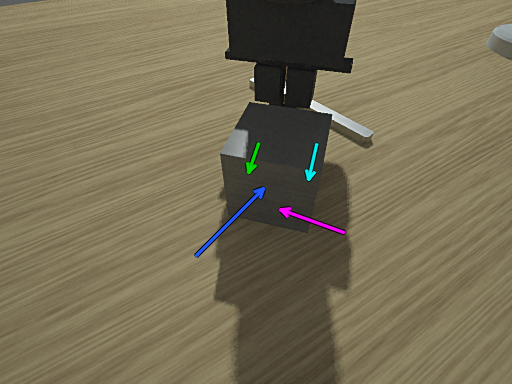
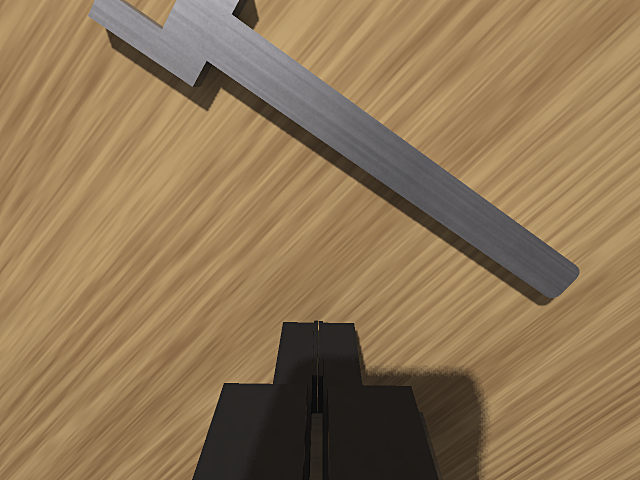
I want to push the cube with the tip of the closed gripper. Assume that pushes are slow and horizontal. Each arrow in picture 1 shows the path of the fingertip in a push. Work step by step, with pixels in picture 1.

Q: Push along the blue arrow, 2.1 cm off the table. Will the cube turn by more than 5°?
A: Center of mass: [278, 166]
Path: [196, 255] to [263, 188]
The line of the push goes through the center of mass.
That leaves almost no lever to turn it.
Answer: No.
